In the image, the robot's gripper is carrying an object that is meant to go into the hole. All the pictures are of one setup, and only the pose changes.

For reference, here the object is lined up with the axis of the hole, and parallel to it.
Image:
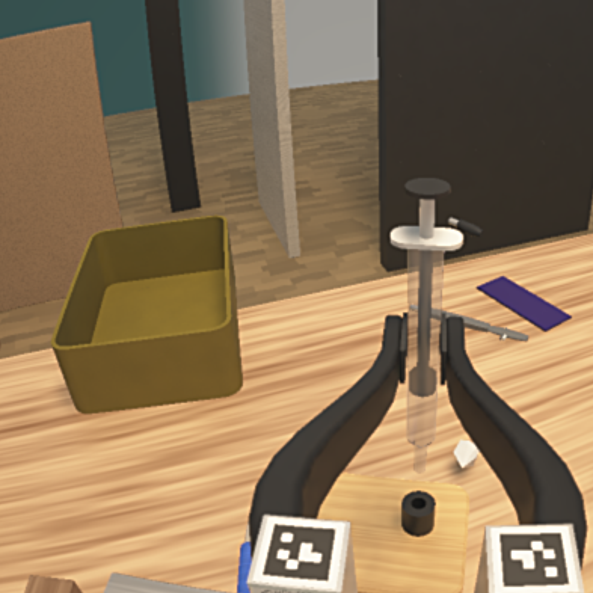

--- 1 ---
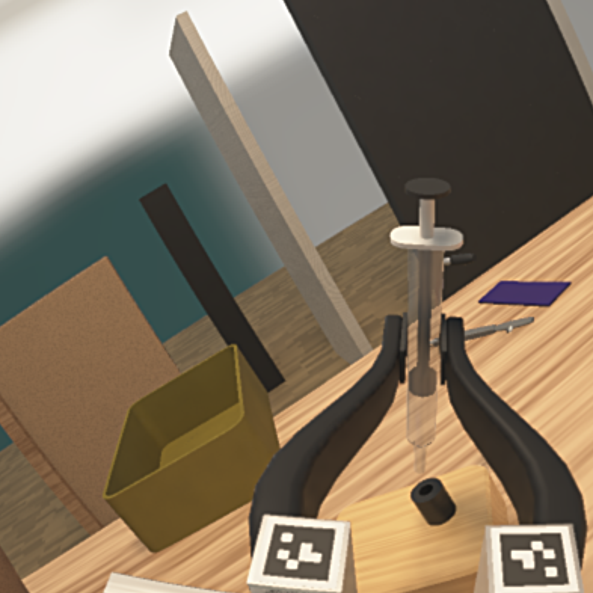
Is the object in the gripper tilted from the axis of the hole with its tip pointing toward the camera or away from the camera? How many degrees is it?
away, 19 deg
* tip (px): [419, 469]
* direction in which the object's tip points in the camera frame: [0.00, 0.87, 0.49]

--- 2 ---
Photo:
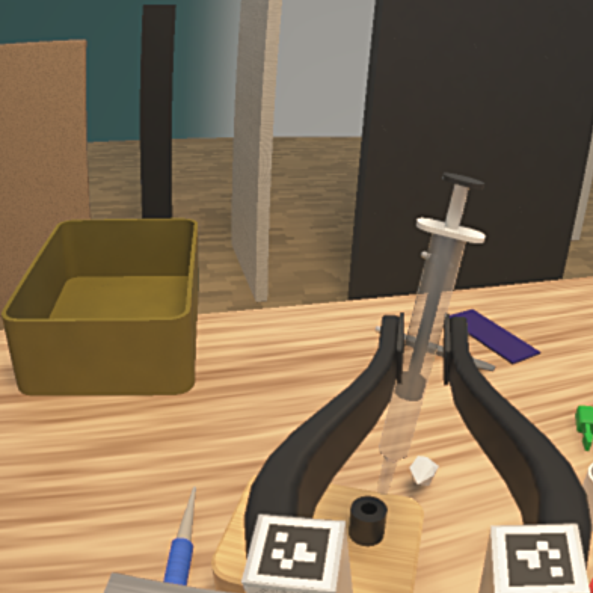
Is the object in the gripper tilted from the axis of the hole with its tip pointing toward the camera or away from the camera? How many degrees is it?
toward, 7 deg
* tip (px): [382, 491]
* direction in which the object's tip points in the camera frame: [-0.22, 0.94, 0.27]

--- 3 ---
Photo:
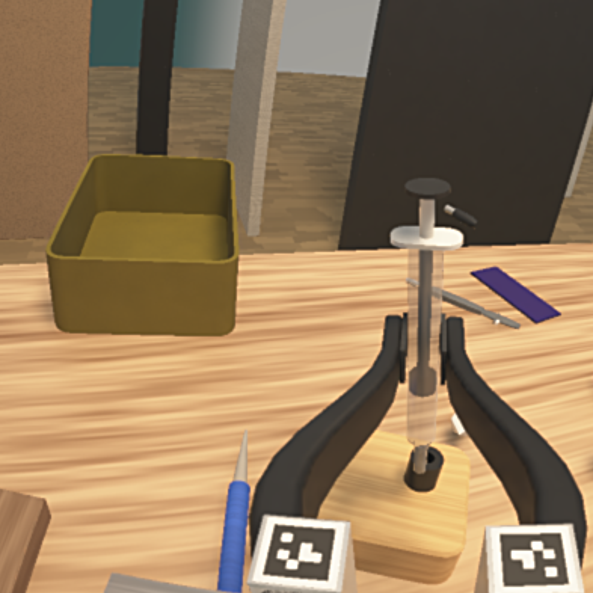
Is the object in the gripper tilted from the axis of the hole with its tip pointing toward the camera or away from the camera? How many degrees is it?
away, 3 deg
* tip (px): [419, 469]
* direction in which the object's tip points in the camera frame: [0.00, 0.87, 0.49]

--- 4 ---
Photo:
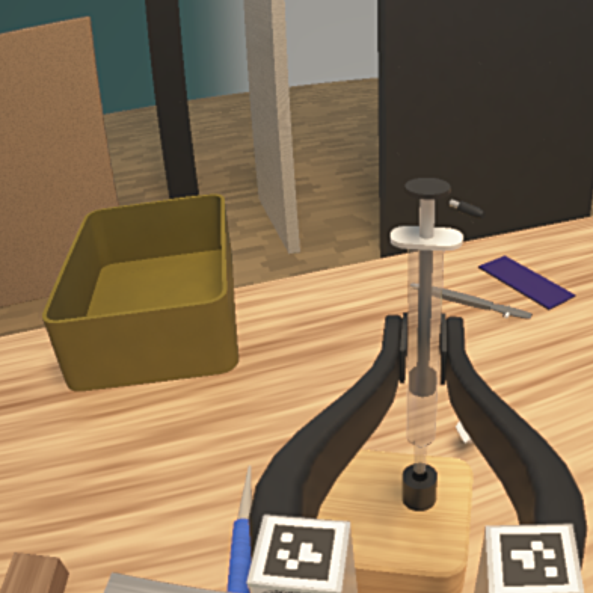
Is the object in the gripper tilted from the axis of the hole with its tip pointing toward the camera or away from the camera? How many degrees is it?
0 deg
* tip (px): [419, 469]
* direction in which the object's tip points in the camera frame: [0.00, 0.87, 0.49]

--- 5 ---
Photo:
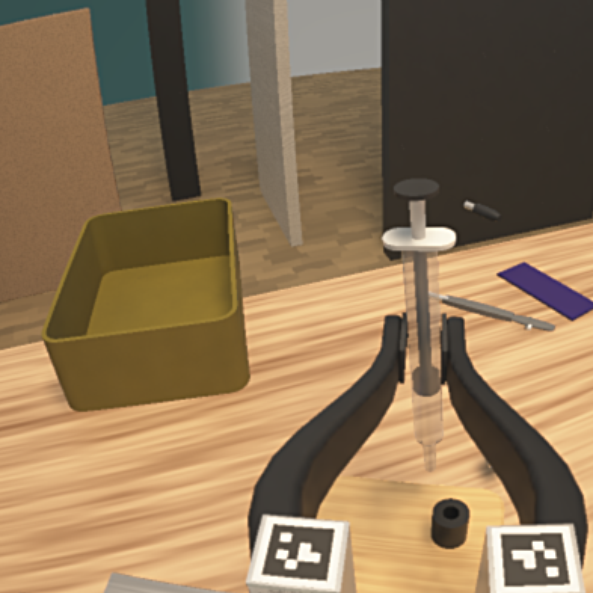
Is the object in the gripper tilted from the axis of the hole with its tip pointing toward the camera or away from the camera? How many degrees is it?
0 deg
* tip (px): [430, 468]
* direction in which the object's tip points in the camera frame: [0.06, 0.87, 0.50]

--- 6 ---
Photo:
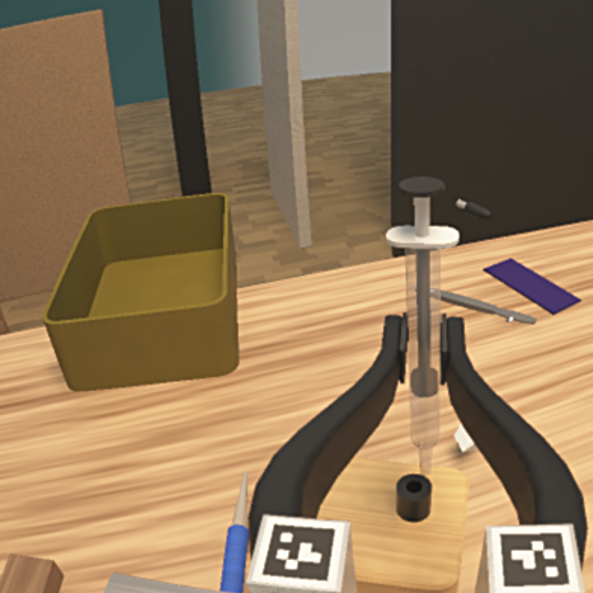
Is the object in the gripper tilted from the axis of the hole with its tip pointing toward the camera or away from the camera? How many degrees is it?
toward, 2 deg
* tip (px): [425, 472]
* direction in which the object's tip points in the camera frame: [0.03, 0.88, 0.47]

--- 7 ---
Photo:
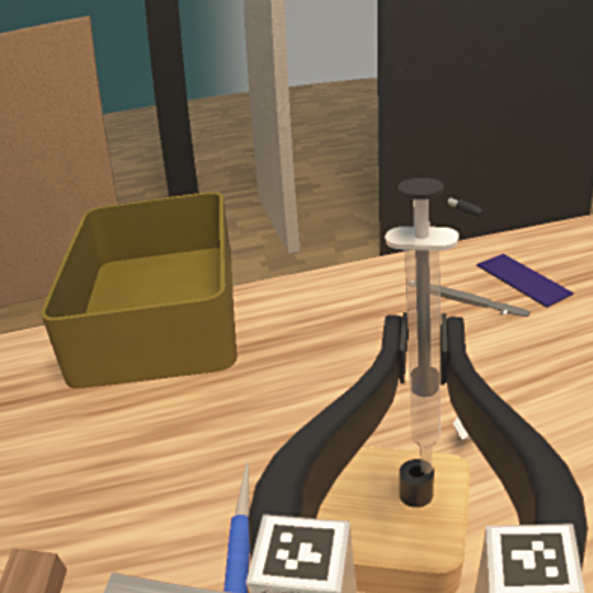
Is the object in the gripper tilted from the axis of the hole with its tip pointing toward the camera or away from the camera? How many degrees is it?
0 deg
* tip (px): [426, 469]
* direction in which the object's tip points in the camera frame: [0.03, 0.87, 0.49]
